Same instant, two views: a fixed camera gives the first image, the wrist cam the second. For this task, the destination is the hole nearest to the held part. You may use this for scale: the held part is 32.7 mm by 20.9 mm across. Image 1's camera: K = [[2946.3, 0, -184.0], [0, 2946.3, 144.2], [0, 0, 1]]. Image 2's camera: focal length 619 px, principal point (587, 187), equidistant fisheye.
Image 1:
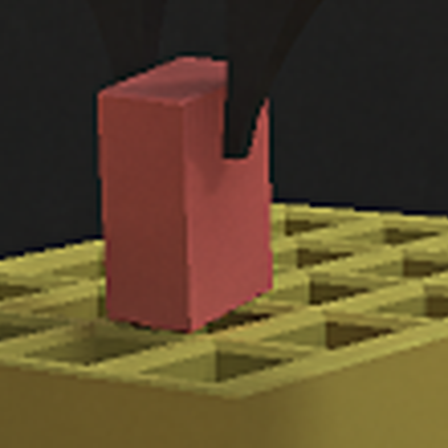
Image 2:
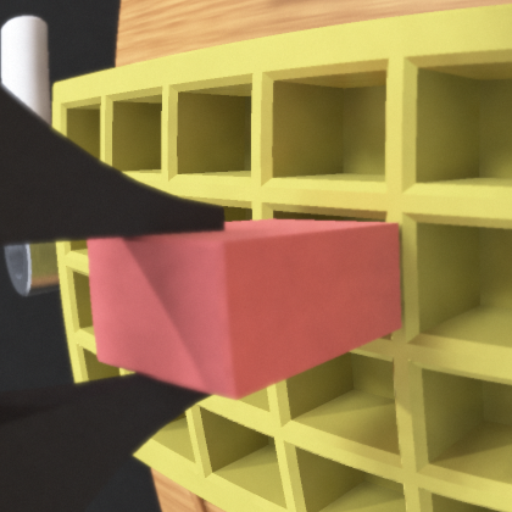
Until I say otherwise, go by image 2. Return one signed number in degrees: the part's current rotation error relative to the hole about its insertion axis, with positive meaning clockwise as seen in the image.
-2

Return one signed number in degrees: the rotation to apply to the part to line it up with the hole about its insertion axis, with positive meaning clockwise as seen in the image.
2

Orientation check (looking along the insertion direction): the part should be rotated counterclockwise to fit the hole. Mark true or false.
False

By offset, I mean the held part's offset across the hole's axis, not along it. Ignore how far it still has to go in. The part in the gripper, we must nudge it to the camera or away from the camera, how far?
Away from the camera, 6.5 mm.

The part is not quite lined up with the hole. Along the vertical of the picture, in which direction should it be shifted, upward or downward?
Upward

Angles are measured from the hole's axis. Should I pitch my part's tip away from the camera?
No.

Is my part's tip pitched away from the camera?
Yes.

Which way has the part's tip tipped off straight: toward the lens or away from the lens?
Away from the lens, by 9°.
